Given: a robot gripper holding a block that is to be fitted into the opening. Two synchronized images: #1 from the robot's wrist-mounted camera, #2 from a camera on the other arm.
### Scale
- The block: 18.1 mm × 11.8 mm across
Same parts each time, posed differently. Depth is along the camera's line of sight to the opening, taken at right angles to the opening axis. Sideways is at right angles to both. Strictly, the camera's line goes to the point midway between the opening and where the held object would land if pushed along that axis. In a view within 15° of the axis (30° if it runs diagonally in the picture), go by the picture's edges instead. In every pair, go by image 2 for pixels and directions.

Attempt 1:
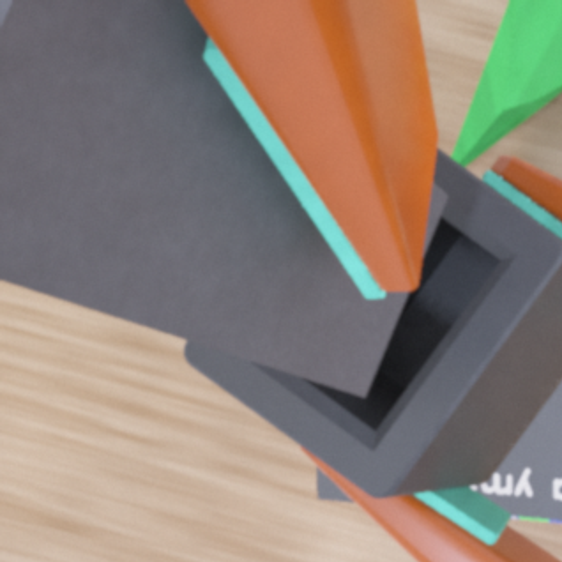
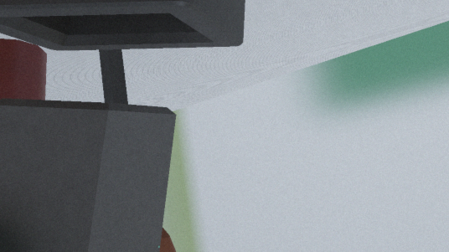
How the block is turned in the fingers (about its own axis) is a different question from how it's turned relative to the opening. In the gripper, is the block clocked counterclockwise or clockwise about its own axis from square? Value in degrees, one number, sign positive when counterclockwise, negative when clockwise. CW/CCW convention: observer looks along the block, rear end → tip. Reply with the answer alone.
-23

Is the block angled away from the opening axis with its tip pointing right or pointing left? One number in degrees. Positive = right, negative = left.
2
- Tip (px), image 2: (87, 102)
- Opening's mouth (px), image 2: (110, 31)
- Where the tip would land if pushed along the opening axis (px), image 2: (96, 31)

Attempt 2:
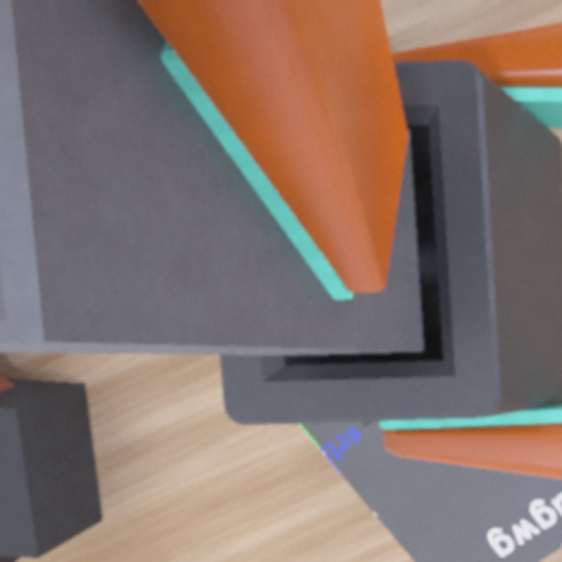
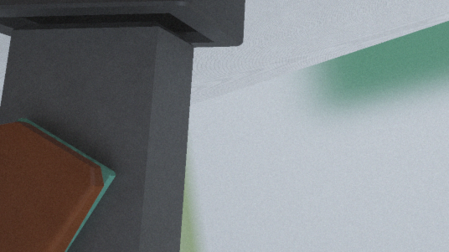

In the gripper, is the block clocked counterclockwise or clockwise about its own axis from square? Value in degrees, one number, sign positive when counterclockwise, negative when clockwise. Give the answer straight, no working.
0

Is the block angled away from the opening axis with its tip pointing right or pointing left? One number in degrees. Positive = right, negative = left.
0
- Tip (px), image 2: (110, 32)
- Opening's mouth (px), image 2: (110, 31)
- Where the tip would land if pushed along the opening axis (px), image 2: (110, 31)

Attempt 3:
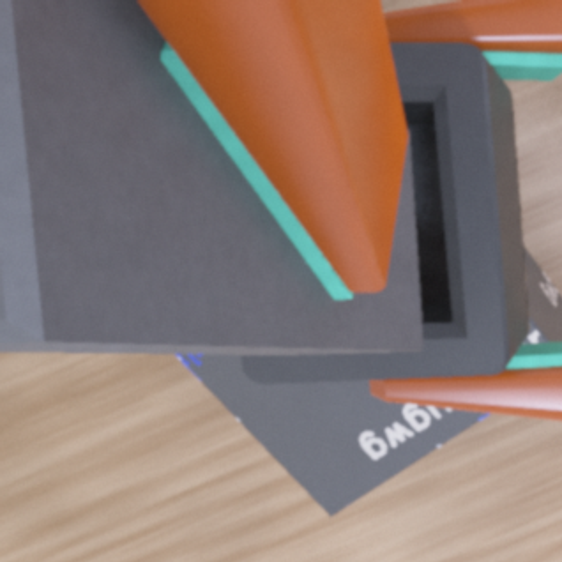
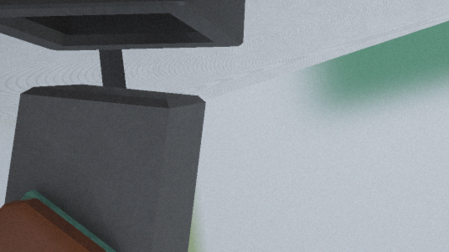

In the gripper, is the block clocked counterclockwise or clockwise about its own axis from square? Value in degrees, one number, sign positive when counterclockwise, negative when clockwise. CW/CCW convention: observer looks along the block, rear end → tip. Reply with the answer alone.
0

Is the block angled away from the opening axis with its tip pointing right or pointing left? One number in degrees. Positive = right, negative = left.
1
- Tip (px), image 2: (121, 91)
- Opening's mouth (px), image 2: (110, 31)
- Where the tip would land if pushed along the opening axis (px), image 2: (127, 30)
